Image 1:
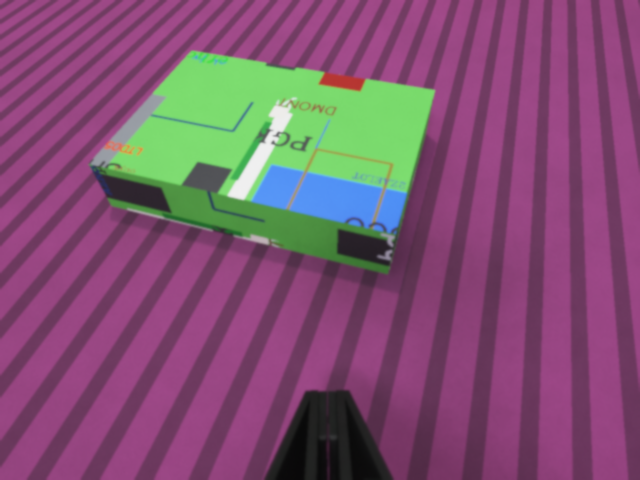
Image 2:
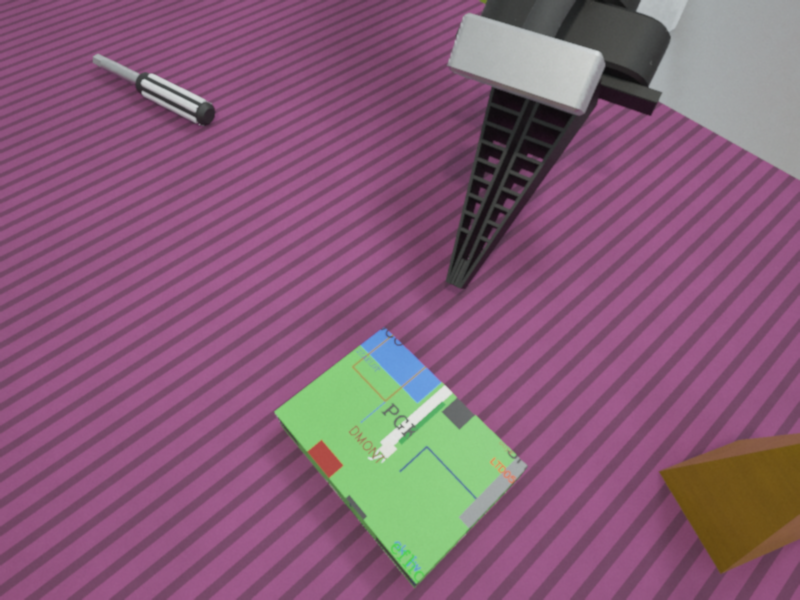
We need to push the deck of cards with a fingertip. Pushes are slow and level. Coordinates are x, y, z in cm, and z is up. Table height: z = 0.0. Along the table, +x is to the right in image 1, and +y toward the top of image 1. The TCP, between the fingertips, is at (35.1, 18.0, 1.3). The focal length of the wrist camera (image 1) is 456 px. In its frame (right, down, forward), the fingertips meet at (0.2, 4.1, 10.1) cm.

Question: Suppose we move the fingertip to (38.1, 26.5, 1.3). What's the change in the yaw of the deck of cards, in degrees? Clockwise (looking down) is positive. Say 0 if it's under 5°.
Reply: -31

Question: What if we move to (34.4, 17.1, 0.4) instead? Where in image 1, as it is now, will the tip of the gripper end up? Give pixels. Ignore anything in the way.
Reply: (298, 476)
